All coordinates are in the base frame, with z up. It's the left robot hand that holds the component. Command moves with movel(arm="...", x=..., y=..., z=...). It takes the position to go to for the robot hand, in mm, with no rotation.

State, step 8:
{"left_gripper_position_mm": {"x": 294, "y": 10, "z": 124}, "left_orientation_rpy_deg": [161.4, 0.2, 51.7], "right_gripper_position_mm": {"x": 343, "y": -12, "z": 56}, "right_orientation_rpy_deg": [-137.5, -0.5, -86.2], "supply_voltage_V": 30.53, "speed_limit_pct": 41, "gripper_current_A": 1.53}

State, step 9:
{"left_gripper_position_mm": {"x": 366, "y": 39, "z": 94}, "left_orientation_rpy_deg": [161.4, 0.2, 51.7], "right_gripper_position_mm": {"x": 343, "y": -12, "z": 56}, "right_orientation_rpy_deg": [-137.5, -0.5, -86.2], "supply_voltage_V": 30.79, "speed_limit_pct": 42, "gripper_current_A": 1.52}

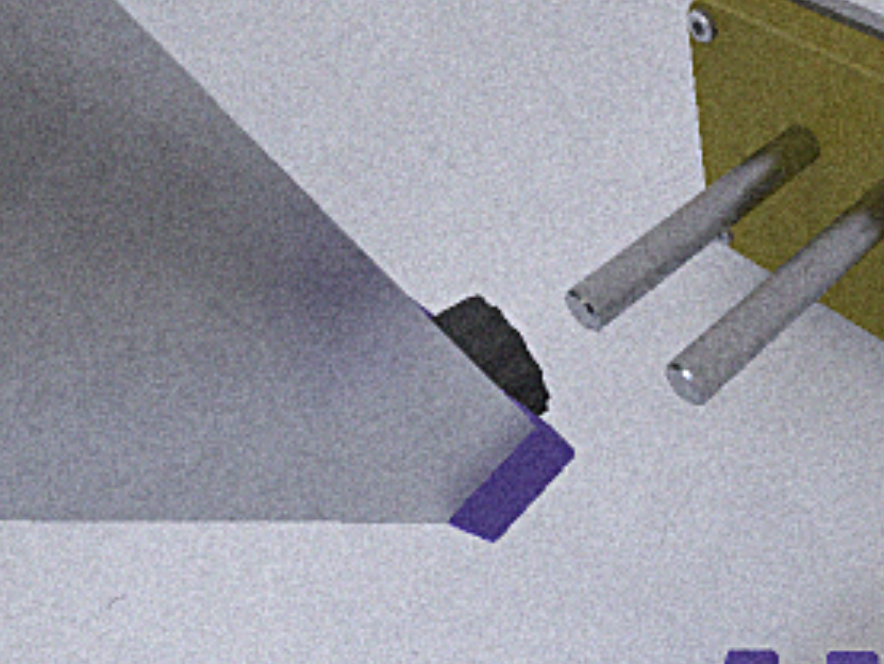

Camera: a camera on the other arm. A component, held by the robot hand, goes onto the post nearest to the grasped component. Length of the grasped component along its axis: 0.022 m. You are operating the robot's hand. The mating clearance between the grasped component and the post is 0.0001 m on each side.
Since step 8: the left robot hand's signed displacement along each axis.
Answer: {"x": 72, "y": 29, "z": -30}
